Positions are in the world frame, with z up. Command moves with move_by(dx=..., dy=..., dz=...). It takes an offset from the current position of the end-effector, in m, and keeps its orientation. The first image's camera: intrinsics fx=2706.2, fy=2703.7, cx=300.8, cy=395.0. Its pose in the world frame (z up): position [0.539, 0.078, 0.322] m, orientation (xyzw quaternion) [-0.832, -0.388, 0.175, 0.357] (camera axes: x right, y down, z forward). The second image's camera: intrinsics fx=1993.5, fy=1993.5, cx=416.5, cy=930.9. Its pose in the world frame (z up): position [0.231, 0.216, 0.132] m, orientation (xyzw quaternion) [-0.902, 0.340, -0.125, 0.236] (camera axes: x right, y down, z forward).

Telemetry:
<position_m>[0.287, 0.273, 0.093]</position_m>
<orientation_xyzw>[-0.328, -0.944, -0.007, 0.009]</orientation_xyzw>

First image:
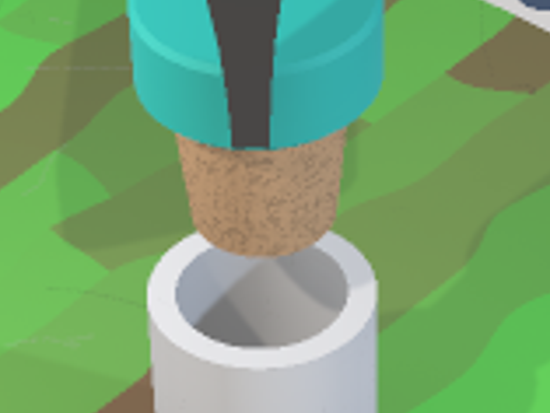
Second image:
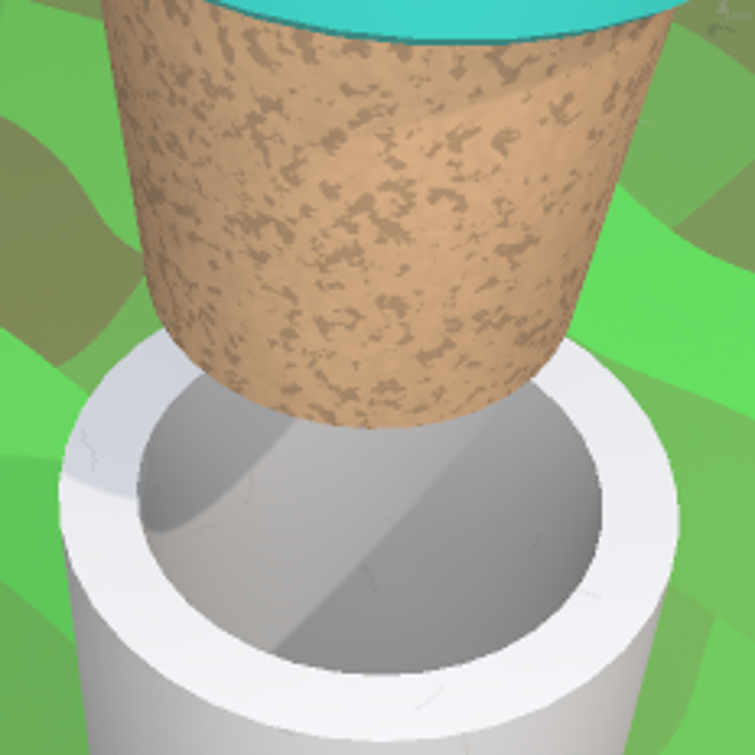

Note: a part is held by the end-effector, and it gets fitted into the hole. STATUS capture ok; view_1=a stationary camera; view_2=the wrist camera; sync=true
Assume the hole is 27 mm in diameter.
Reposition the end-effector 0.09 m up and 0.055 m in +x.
move_by(dx=0.055, dy=0.000, dz=0.090)
